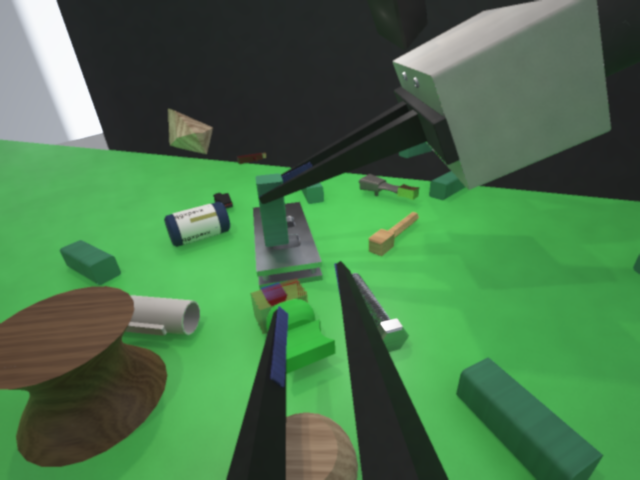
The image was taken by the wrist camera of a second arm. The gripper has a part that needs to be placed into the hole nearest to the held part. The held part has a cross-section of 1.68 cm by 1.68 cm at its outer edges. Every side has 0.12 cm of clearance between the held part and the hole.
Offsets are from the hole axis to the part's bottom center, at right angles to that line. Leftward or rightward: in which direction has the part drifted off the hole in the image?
Leftward
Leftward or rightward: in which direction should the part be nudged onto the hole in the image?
Rightward
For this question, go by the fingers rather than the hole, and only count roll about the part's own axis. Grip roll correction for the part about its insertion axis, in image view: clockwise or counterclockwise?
clockwise
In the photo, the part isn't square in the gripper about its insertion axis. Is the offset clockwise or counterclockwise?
Counterclockwise
